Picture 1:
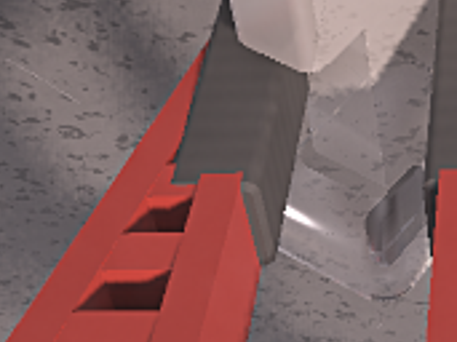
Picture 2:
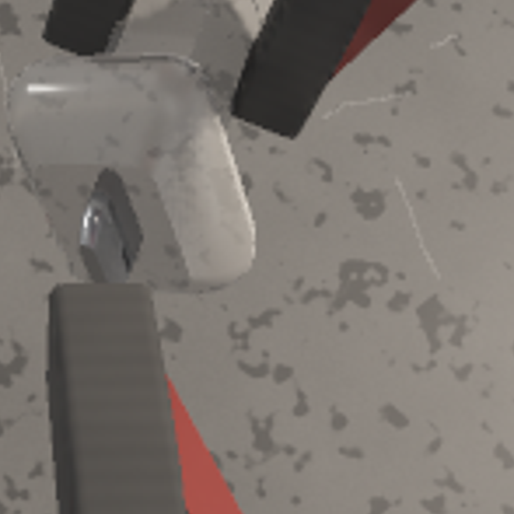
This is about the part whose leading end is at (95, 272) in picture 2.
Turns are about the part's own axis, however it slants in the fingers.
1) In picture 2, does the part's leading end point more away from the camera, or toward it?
toward
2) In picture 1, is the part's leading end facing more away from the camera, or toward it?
away
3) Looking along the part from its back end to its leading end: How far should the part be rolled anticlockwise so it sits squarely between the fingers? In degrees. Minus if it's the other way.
31.8
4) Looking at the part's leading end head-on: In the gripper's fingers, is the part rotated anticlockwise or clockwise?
anticlockwise
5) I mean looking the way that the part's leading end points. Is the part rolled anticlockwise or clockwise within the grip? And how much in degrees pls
31.8 deg clockwise
